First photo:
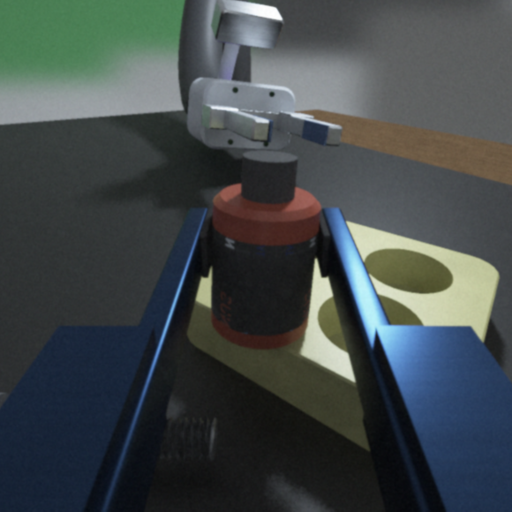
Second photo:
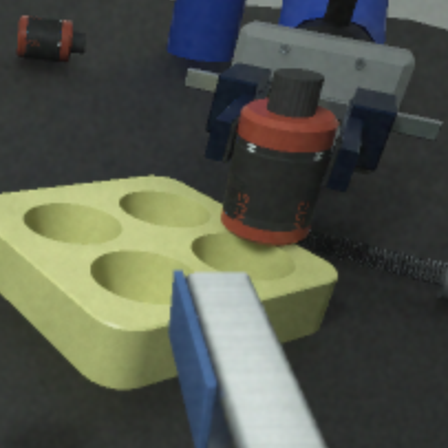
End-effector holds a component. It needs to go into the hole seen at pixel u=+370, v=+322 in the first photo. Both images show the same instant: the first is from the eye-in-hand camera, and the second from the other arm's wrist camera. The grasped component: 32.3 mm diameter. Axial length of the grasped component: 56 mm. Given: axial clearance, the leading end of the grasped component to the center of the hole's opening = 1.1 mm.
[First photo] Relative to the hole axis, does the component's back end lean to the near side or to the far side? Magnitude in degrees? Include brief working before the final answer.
If it were straight, the component would be seen about 51° from end-on
It's seen about 54° from end-on
Its back end leans 54 - 51 = 3° to the far side, so its lower end points to the near side
So: 3° to the far side
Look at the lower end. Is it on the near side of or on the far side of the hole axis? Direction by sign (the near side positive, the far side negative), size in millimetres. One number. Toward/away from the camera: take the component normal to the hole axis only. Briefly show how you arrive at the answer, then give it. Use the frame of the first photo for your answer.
The first photo: lower end at (259, 320), hole at (370, 322)
The second photo: lower end at (263, 228), hole at (164, 208)
Let g be the gap along the axis, d the offset away from the first photo's camera, and s the offset to the right in the first photo
s ≈ -36.8 mm
In the first photo it looks -7.7 mm out along the axis: 0.79 g + 0.6 d + 0.1 s = -7.7
In the second photo it looks -0.9 mm out along the axis: 0.93 g - 0.33 d + 0.13 s = -0.9
Solving: g = 1.2 mm, d = -8.3 mm
So: 8.3
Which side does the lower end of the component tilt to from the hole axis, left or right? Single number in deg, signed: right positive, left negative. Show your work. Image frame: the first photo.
Lower end at (259, 320)
50 mm back along its center line: (268, 176)
If it were straight, that would be at (262, 178)
The difference has a component of 4.8 px right
At about 3.39 px/mm, that's 4.8 / 3.39 = 1.4 mm
Its back end leans asin(1.4 / 50) = 2° that way, so its lower end points left
So: -2
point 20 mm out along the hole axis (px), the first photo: (377, 271)
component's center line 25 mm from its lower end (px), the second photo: (278, 164)
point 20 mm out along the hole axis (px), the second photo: (174, 158)
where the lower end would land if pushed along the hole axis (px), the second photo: (262, 231)
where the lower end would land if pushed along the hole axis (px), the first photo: (259, 323)
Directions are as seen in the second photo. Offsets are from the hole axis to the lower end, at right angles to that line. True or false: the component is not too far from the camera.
True
